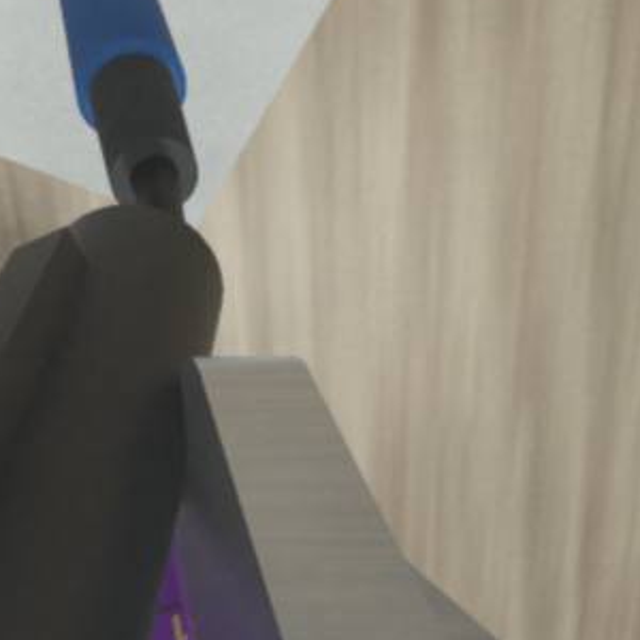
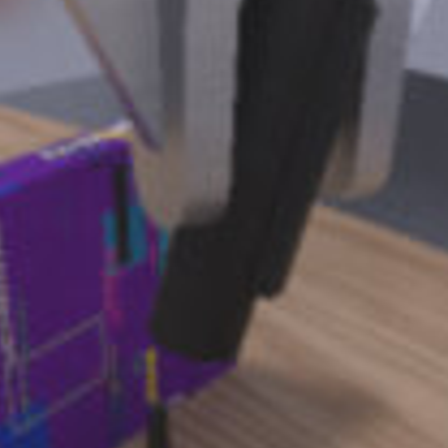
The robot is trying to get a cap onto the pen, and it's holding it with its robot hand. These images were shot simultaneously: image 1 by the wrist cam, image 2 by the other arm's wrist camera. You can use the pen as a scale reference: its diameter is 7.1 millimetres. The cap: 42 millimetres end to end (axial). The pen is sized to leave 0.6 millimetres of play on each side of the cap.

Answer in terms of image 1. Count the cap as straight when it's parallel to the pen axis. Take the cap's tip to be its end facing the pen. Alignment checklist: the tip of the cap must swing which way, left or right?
left

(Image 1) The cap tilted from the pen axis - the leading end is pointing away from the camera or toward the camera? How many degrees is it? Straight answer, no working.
away, 10°
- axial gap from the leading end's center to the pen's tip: 8.1 mm
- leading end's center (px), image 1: x=132, y=285
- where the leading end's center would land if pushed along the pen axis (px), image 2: x=194, y=404

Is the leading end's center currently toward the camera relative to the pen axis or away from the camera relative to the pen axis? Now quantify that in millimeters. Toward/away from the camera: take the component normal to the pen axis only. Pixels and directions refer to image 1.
toward, 3.0 mm

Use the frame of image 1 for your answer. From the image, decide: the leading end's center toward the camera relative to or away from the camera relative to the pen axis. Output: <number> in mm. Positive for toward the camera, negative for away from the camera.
3.0
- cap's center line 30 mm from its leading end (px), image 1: x=18, y=604
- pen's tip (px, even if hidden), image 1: x=172, y=247
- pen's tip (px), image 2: x=157, y=404
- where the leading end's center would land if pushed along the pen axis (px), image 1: x=119, y=219
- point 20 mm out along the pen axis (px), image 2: x=151, y=242
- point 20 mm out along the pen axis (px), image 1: x=222, y=437
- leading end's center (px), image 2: x=193, y=341

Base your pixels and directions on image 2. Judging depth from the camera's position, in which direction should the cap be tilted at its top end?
Toward the camera's position

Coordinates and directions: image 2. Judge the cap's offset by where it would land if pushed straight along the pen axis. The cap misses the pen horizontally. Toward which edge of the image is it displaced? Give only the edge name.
right

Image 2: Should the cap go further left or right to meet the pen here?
left
